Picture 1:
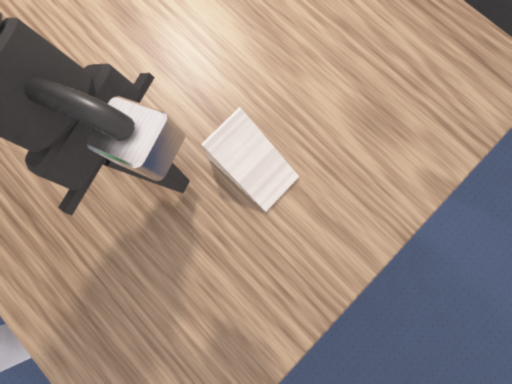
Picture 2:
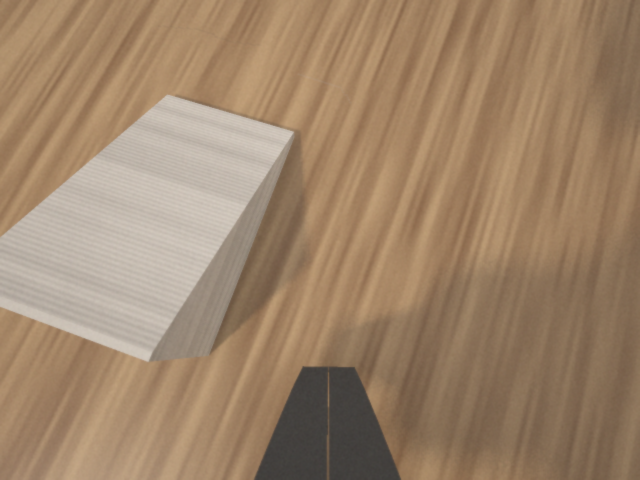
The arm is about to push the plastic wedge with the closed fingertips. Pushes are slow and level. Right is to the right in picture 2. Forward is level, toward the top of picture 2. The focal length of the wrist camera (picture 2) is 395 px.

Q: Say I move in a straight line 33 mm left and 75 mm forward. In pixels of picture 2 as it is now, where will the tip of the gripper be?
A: [224, 130]

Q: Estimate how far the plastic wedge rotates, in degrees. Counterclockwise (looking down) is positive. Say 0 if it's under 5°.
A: 21
